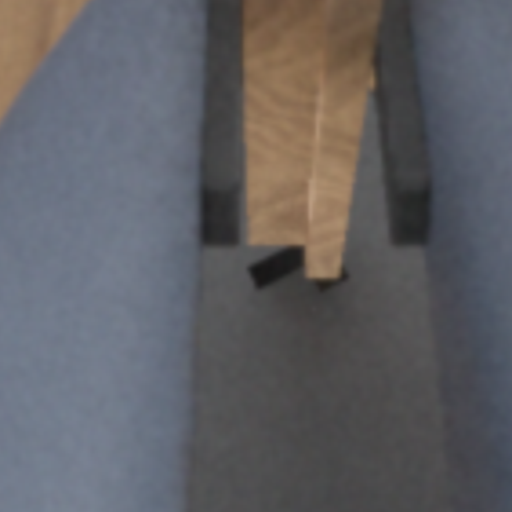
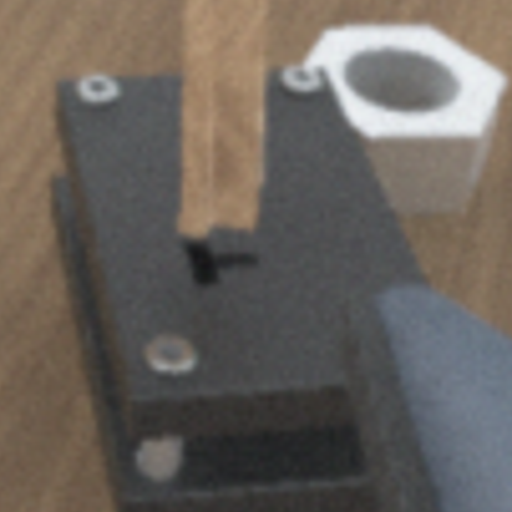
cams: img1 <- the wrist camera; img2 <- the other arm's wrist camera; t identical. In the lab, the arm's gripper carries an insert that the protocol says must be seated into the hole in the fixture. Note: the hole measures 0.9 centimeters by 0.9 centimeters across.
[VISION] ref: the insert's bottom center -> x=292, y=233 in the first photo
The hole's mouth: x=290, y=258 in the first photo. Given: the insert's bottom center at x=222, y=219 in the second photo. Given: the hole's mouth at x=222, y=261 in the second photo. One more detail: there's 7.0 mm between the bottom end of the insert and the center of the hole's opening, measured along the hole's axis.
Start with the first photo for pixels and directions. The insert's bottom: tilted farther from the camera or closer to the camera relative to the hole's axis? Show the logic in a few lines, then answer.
Bottom at x=292, y=233
50 mm back along its center line: x=304, y=40
If it were straight, that would be at x=249, y=5
The difference has a component of 43.6 px closer to the camera
At about 12.41 px/mm, that's 43.6 / 12.41 = 3.5 mm
Its top leans asin(3.5 / 50) = 4° that way, so its bottom points farther from the camera
Answer: farther
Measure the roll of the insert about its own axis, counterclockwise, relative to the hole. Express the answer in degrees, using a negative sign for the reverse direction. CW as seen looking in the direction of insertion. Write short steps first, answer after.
Across its bottom, its midline runs from x=248, y=233 to x=337, y=233
Matched to the hole, that would run from x=253, y=252 to x=332, y=213
So it's rolled about 26° clockwise
Answer: -26
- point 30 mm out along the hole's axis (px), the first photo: x=268, y=148
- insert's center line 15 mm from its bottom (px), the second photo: x=226, y=119
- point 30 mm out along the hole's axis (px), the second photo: x=246, y=71
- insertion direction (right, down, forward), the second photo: [-0.04, 0.80, 0.59]
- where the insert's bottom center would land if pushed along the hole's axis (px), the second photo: x=217, y=261
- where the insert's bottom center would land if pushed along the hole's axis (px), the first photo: x=297, y=256
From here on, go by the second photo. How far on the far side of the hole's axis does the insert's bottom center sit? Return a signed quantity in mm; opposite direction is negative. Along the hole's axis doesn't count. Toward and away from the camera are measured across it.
-0.2
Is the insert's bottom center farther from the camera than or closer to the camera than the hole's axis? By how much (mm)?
0.2 mm closer
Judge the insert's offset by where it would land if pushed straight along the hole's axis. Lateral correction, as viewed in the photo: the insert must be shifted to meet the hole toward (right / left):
Right
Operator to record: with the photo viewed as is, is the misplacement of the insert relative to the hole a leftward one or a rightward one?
Leftward
